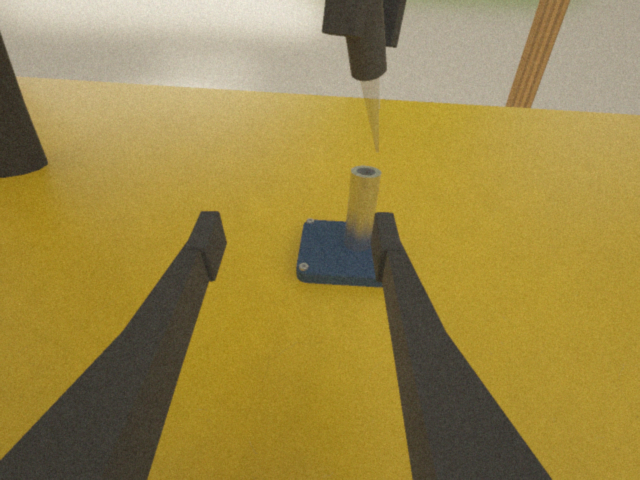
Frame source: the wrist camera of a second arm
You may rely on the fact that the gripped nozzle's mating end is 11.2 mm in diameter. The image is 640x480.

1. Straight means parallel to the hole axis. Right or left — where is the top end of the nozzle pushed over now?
It is pushed over to the left.

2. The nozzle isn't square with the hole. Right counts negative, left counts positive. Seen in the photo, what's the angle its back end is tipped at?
11.5°

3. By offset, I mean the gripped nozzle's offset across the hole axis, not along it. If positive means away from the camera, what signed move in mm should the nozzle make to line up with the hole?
-7 mm

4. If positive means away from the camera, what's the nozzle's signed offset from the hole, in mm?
+7 mm

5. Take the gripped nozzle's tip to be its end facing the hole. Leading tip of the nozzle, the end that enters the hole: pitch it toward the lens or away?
Toward the lens

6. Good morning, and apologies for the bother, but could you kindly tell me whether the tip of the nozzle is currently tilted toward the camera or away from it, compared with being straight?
Away

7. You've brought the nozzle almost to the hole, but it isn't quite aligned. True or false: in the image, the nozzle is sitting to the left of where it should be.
False

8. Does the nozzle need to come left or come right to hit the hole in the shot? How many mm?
Left, 6 mm
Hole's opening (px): (366, 171)
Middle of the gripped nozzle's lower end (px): (377, 151)
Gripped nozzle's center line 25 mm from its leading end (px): (373, 118)
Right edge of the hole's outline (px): (375, 172)
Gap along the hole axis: 12 mm
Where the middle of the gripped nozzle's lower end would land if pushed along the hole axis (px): (375, 168)
